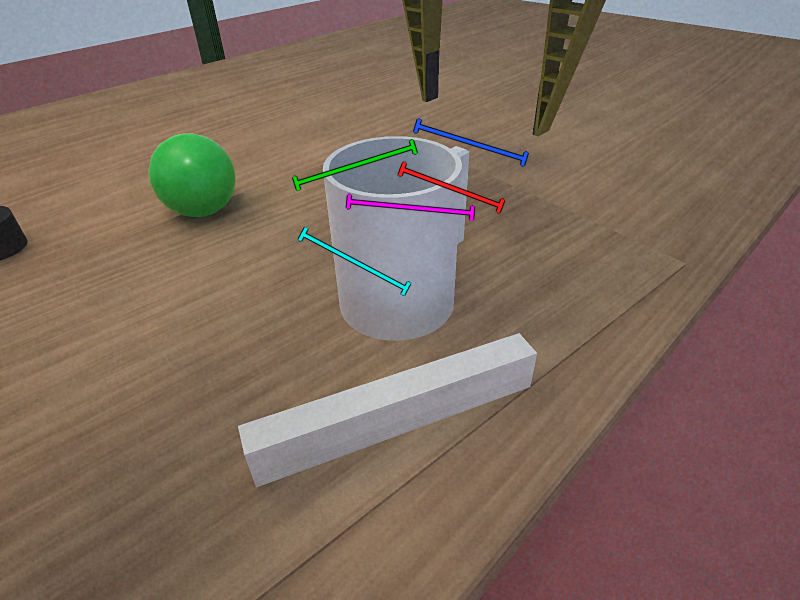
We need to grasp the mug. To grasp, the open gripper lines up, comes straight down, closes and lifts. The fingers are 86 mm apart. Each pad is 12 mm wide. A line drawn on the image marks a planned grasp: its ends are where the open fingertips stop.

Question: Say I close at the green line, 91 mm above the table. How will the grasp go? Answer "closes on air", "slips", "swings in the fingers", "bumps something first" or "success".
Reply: slips
